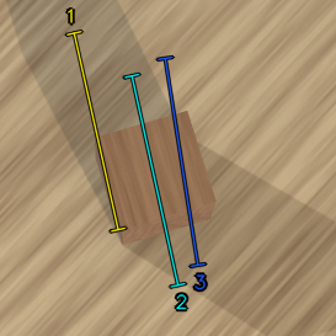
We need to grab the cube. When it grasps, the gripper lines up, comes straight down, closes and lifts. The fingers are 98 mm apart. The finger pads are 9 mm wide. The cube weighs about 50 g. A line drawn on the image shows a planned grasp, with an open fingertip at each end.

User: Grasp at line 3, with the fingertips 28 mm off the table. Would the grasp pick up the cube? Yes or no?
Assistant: Yes
